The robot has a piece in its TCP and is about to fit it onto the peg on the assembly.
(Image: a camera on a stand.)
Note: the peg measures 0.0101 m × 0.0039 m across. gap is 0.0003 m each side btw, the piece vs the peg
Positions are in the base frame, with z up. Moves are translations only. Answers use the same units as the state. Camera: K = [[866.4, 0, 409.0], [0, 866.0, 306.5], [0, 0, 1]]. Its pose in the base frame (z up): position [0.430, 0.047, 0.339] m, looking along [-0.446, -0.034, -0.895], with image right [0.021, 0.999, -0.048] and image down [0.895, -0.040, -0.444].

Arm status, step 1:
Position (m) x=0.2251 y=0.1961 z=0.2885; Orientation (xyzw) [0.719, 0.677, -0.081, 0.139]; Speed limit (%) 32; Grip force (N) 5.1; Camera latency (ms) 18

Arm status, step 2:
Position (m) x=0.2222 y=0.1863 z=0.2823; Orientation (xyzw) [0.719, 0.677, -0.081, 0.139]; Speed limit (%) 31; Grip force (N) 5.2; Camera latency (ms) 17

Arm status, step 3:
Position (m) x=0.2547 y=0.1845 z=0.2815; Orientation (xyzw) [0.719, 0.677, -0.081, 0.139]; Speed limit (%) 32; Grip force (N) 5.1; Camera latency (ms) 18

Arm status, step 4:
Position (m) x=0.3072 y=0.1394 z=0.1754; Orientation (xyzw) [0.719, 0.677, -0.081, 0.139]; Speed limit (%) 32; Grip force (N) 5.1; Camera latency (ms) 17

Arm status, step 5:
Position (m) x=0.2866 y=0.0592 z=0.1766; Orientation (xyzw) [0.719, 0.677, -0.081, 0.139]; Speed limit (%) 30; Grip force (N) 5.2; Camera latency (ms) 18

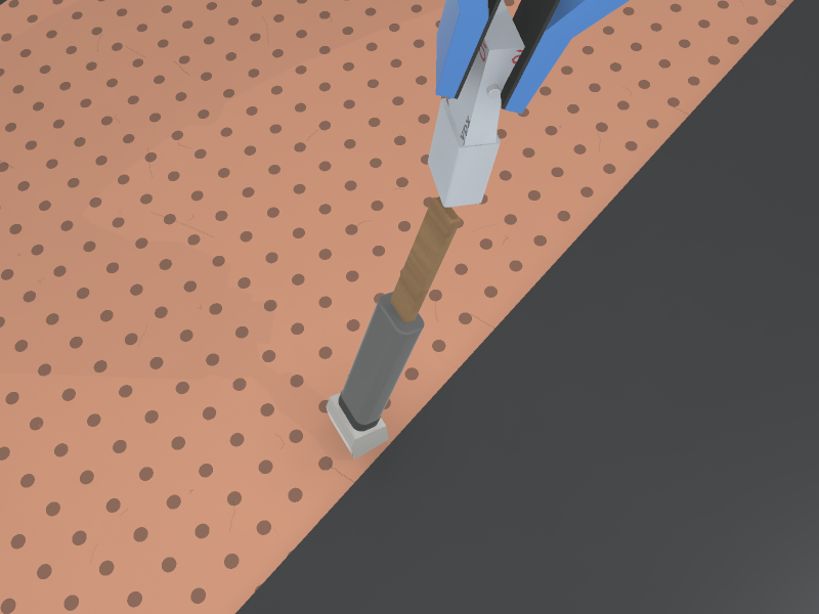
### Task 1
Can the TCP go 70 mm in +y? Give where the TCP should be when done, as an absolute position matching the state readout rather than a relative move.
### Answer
x=0.2866 y=0.1292 z=0.1766
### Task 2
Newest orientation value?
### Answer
[0.719, 0.677, -0.081, 0.139]
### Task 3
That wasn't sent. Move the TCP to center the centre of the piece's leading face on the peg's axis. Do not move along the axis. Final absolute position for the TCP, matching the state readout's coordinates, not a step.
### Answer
x=0.2879 y=0.0599 z=0.1766
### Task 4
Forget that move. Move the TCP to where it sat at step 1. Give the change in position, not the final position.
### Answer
x=-0.0615 y=0.1369 z=0.1119
